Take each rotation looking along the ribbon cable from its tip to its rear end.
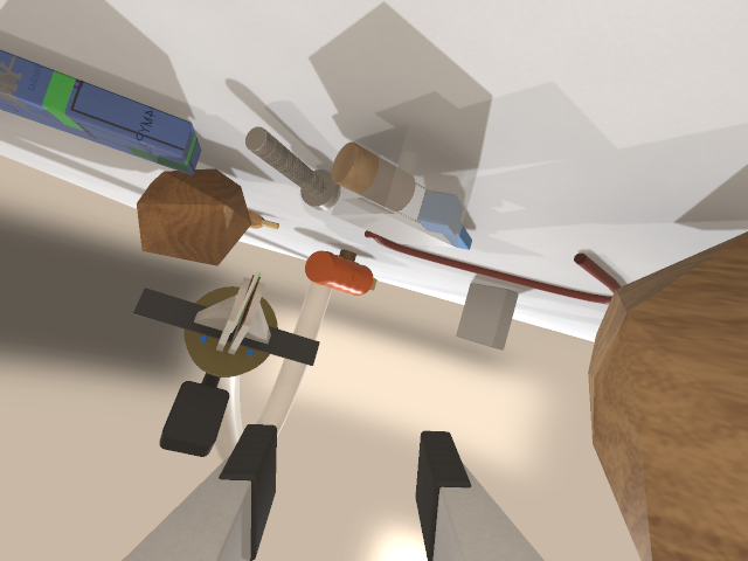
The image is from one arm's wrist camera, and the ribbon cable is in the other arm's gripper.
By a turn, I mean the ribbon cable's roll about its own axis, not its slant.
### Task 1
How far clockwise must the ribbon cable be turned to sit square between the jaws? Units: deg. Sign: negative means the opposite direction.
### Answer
-4
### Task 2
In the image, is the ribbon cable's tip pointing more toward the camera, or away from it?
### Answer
toward
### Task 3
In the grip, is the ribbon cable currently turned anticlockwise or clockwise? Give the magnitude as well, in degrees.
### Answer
clockwise, 4 deg
